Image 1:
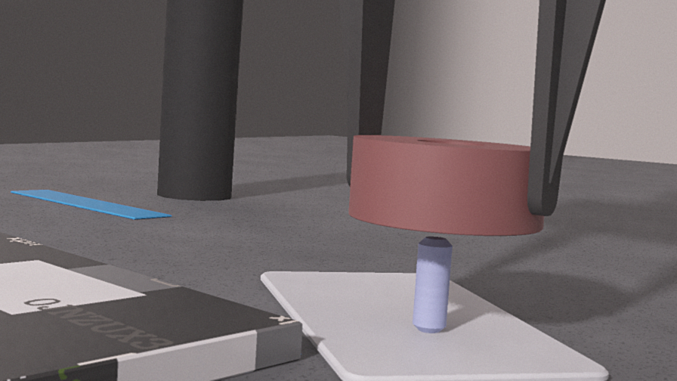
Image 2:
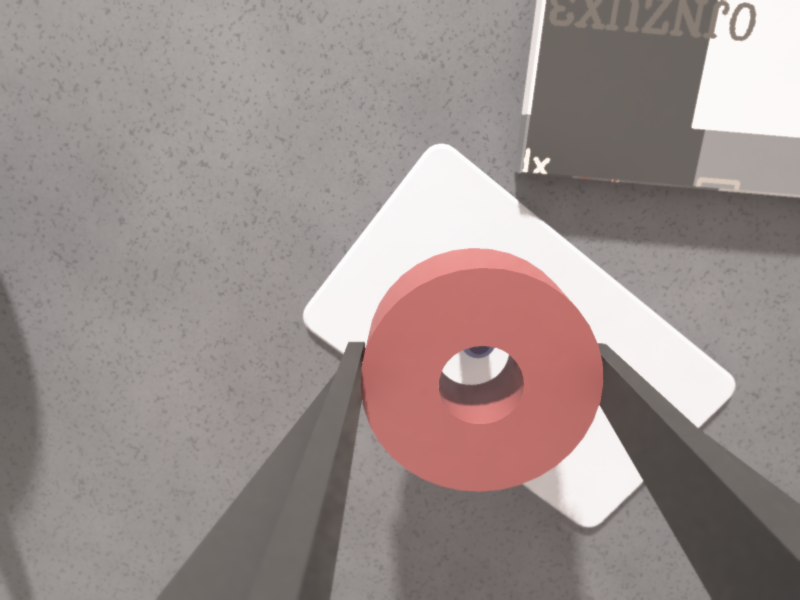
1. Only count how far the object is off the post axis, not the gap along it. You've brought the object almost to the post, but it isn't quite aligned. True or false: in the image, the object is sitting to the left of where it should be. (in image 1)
False

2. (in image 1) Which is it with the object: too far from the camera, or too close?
Too close to the camera, 1 mm.

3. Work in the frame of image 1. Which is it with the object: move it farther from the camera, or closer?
Move it farther from the camera, 1 mm.
